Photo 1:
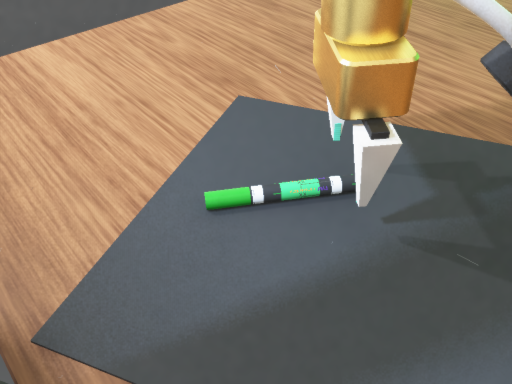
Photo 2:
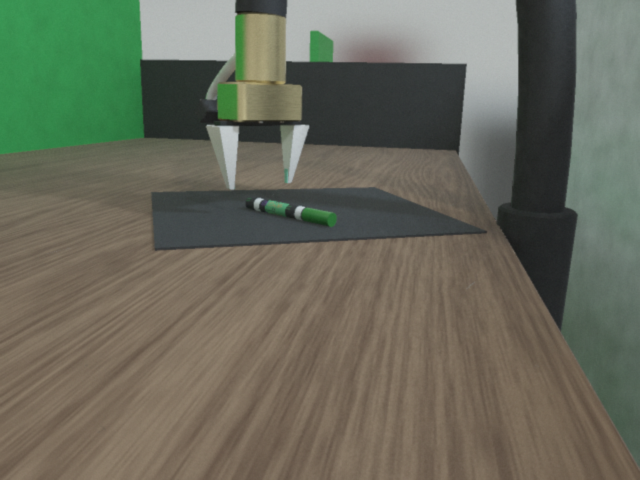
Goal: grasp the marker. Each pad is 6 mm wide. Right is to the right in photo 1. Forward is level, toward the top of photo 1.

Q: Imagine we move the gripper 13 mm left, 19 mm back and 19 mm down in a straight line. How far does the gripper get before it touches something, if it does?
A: All the way
